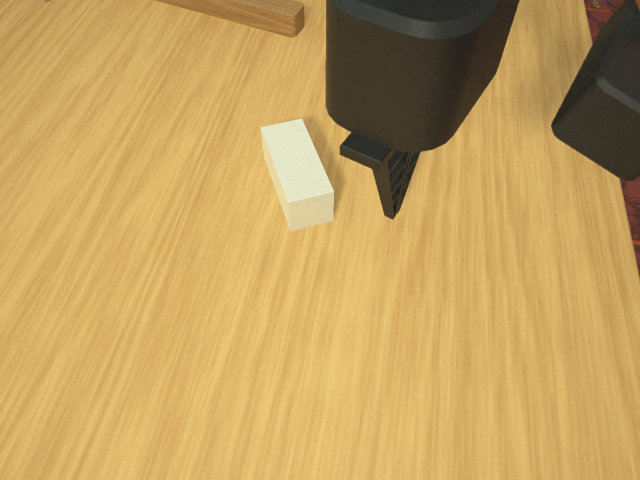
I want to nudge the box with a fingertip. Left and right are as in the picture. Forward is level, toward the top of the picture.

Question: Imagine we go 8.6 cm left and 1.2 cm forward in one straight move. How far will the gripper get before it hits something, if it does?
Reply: About 3.3 cm
